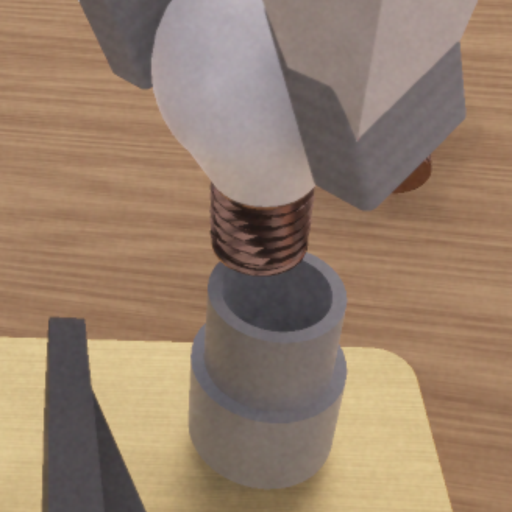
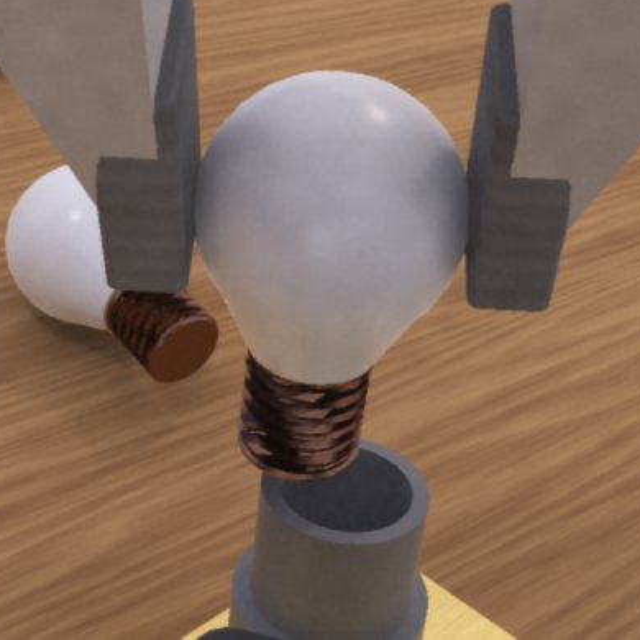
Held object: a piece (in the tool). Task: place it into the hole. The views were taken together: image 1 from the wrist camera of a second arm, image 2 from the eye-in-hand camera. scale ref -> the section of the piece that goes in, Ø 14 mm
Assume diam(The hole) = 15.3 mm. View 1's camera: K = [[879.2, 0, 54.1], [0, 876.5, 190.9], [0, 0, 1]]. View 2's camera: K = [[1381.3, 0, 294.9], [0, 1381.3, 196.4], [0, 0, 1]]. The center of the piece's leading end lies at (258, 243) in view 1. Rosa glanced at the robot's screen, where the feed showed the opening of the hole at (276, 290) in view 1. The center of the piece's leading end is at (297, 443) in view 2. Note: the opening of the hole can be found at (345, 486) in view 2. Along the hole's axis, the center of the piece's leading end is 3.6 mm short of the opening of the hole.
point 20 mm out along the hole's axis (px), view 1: (290, 180)
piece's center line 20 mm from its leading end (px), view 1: (264, 135)
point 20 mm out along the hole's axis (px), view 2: (367, 336)
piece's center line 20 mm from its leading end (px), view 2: (318, 297)
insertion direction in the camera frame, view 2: [-0.10, 0.89, 0.45]
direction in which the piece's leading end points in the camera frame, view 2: [-0.11, 0.86, 0.50]
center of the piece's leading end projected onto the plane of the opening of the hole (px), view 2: (294, 469)
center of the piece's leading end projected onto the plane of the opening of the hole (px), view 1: (256, 261)
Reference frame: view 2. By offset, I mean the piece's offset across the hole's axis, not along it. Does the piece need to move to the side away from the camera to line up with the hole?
No
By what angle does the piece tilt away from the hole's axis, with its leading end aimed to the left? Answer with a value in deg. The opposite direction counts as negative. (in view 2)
1
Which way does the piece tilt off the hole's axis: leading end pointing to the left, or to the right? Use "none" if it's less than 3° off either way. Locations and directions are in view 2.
none
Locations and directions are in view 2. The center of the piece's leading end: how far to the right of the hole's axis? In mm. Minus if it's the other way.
-6.0
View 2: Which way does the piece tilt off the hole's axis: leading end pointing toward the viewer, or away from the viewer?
away
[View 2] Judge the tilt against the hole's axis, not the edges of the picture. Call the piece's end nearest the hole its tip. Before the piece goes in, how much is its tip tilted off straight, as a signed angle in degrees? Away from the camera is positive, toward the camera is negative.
+4°
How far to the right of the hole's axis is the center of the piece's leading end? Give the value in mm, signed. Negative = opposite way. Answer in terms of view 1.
-3.2
